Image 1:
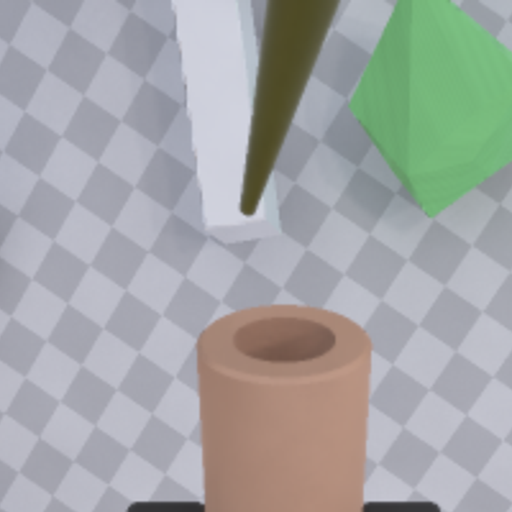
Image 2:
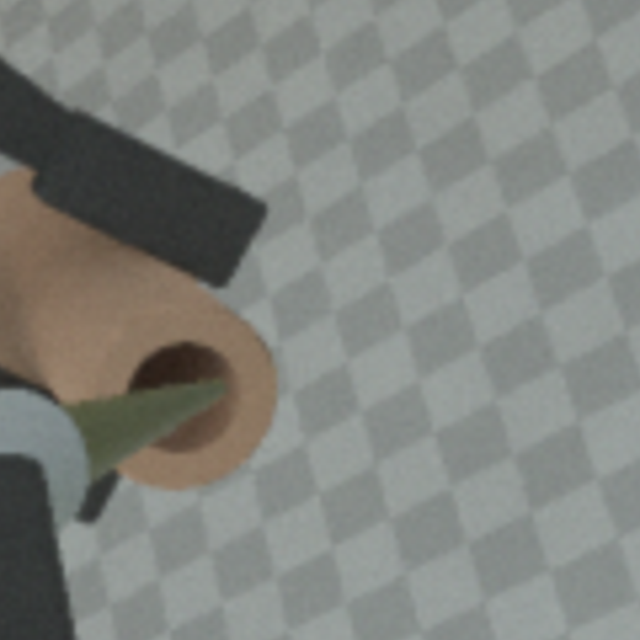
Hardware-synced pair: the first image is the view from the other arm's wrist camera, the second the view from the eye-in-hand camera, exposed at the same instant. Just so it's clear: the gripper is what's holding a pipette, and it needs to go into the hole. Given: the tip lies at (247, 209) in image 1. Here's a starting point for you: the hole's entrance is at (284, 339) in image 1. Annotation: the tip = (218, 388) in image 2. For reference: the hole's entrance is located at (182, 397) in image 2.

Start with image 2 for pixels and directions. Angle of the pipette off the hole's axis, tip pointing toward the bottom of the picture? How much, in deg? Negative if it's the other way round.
2

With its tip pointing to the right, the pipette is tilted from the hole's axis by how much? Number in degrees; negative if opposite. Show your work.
Tip at (218, 388)
20 mm back along its center line: (97, 435)
If it were straight, that would be at (298, 461)
The difference has a component of 189.7 px to the left
At about 17.13 px/mm, that's 189.7 / 17.13 = 11.1 mm
Its tail end leans asin(11.1 / 20) = 34° that way, so its tip points to the right
Answer: 34

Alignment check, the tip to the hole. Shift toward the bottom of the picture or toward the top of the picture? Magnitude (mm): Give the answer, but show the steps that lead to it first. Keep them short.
Tip at (218, 388), hole at (182, 397)
Gap along the axis ≈ 10.5 mm
Pushed straight in, it lands at (183, 357)
Its miss has a component of 40.8 px toward the top of the picture
Scale that way ≈ 13.91 px/mm
Offset = 40.8 / 13.91 = 2.9 mm
Answer: 2.9 mm down
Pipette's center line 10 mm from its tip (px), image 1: (275, 102)
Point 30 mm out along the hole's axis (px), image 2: (293, 507)
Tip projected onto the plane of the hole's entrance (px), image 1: (250, 346)

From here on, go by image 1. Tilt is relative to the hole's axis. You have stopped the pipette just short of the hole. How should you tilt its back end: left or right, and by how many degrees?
Left, 11°

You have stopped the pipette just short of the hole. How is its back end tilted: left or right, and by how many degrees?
Right, 11°
